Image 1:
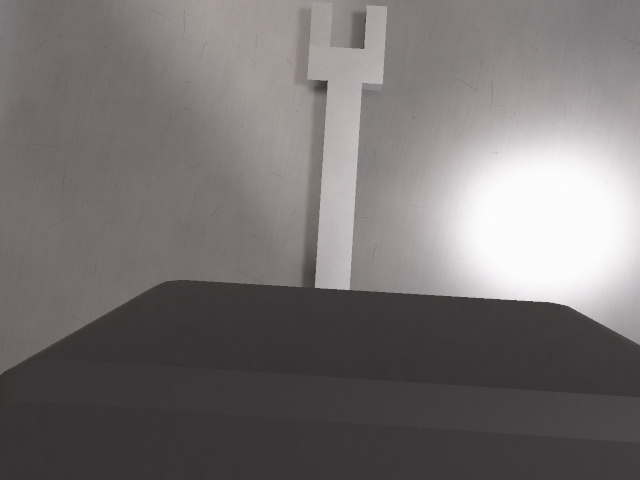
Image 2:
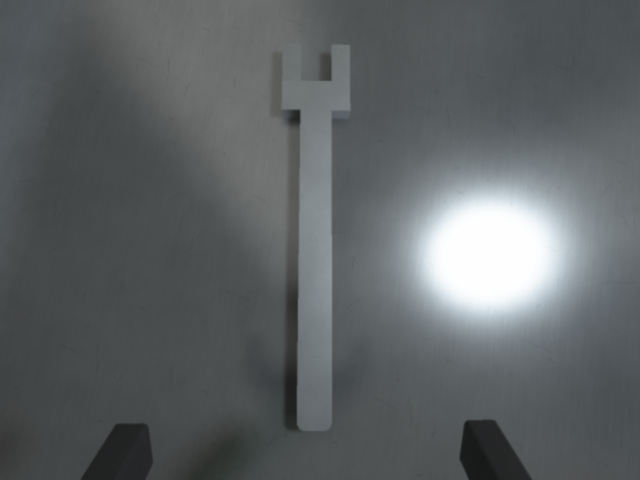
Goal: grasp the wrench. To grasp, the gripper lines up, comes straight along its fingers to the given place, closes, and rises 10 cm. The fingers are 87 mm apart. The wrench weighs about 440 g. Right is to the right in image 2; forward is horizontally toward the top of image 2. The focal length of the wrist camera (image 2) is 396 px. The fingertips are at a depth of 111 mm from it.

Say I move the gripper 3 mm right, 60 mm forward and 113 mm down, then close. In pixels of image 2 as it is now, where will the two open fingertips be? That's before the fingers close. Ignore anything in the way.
(239, 263) and (387, 263)

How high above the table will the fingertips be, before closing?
7 mm

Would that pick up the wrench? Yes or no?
Yes

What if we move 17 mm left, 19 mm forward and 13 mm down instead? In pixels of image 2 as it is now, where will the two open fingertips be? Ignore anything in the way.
(116, 364) and (389, 362)

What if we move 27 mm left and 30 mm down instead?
(108, 413) and (355, 411)

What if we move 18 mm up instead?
(121, 471) and (489, 466)

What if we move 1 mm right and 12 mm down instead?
(171, 429) and (451, 426)

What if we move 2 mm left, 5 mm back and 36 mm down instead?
(184, 423) and (420, 420)

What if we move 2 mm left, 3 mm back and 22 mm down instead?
(171, 429) and (431, 426)

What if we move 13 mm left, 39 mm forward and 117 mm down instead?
(212, 300) and (360, 300)
